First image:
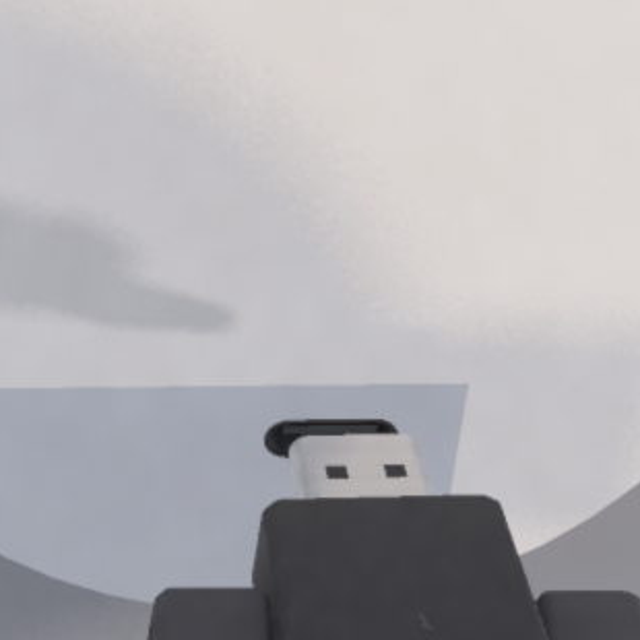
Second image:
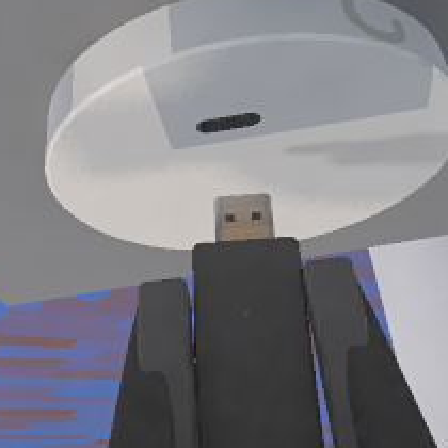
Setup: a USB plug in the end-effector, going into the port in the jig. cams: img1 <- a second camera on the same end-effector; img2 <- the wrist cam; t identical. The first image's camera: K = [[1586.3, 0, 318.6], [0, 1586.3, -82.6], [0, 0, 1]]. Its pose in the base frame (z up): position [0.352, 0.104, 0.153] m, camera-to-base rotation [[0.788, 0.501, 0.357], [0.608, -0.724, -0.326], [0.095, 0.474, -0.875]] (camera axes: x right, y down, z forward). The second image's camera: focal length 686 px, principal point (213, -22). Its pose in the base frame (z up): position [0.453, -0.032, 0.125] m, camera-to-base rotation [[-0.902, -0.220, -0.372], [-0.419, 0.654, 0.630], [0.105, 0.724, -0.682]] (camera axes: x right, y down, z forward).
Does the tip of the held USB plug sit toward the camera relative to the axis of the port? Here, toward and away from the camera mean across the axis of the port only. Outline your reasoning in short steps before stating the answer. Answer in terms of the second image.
The second image: tip at (242, 197), port at (228, 123)
The first image: tip at (353, 447), port at (331, 438)
Let g be the gap along the axis, d the offset away from the second image's camera, and s the offset to the right in the second image
s ≈ 0.4 mm
In the second image it looks 10.6 mm out along the axis: 0.86 g + 0.52 d = 10.6
In the first image it looks 0.7 mm out along the axis: 0.73 g - 0.67 d - 0.16 s = 0.7
Solving: g = 7.8 mm, d = 7.4 mm
Answer: no
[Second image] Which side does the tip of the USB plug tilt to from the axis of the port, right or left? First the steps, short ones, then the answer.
Tip at (242, 197)
20 mm back along its center line: (253, 353)
If it were straight, that would be at (263, 350)
The difference has a component of 10.4 px left
At about 8.07 px/mm, that's 10.4 / 8.07 = 1.3 mm
Its rear end leans asin(1.3 / 20) = 4° that way, so its tip points right
Answer: right
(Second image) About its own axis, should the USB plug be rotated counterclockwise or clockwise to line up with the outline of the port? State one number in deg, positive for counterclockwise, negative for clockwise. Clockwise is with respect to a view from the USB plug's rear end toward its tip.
4
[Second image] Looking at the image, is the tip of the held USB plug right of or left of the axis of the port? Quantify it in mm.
0.4 mm right
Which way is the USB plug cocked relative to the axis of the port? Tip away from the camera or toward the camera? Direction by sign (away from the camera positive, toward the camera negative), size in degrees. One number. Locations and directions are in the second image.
-3
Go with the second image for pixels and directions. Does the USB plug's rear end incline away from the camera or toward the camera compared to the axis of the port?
away
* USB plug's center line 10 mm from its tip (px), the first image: (385, 575)
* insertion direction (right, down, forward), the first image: [-0.10, -0.47, 0.88]
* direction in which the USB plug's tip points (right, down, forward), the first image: [-0.16, -0.43, 0.89]
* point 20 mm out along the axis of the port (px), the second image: (248, 263)
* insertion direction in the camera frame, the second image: [-0.10, -0.72, 0.68]
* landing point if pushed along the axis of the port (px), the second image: (235, 148)
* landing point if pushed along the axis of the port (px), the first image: (339, 357)
